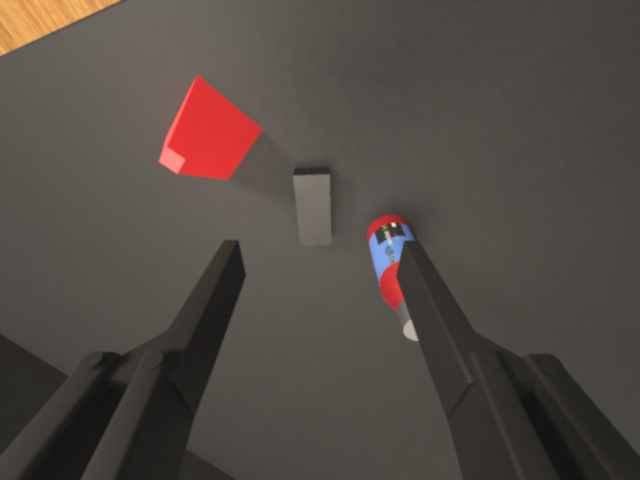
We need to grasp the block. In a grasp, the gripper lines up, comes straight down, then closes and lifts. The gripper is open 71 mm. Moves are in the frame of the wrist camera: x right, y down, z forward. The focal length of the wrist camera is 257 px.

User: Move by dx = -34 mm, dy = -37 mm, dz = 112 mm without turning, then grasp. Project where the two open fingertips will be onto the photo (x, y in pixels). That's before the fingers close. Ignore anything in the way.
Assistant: [242, 207] and [322, 208]

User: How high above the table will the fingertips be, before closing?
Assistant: 9 mm

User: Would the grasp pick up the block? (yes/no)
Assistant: no

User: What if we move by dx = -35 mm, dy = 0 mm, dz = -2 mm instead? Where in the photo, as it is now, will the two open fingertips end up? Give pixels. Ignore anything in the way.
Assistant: [162, 259] and [321, 259]

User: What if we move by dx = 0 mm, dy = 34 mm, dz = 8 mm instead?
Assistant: [247, 328] and [394, 328]

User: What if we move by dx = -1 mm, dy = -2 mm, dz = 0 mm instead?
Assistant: [241, 253] and [398, 254]

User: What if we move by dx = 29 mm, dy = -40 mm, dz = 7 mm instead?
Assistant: [307, 175] and [455, 175]
